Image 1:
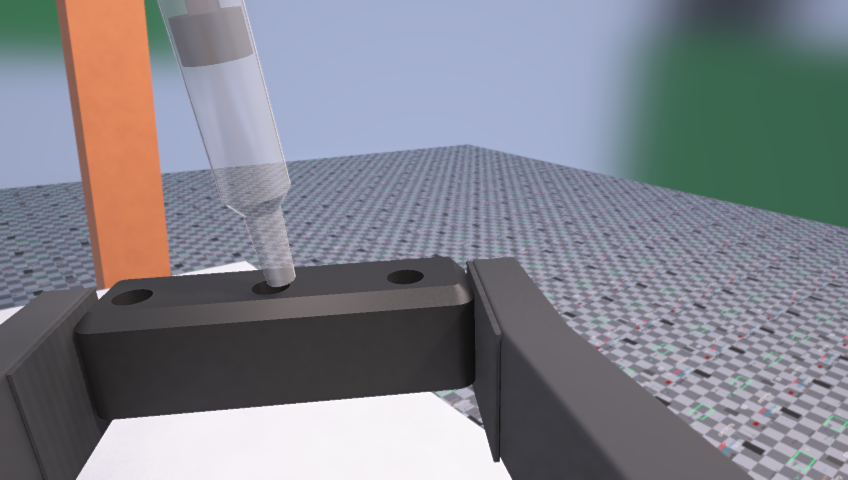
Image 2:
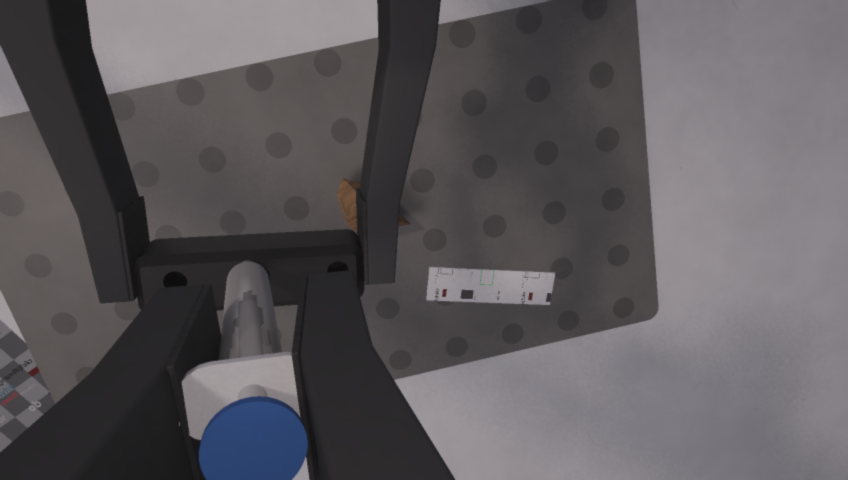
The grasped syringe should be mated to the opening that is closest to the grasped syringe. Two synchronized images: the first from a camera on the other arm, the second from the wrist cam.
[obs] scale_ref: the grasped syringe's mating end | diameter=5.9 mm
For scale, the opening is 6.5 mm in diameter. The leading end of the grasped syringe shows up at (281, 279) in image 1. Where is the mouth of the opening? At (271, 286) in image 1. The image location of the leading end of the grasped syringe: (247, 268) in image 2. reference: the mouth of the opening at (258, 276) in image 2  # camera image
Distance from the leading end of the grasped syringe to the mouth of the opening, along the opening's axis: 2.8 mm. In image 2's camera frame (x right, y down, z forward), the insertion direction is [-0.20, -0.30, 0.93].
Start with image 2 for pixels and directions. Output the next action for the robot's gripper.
Tilt the grasped syringe's tail end 4° left and 9° to the far side, pivoting on its tip. Move the grasped syringe 3.5 mm right and 2.9 mm to the far side. Then guide it straight in.
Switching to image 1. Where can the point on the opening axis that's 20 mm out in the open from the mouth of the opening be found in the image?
(254, 172)
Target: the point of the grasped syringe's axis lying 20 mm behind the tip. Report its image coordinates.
(248, 164)
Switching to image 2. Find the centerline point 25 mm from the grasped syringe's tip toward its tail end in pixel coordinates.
(248, 290)
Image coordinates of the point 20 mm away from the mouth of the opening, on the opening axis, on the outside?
(253, 304)
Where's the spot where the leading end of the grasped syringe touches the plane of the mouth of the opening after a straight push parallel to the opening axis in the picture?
(248, 265)
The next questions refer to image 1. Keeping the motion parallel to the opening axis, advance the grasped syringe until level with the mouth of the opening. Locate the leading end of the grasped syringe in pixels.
(283, 294)
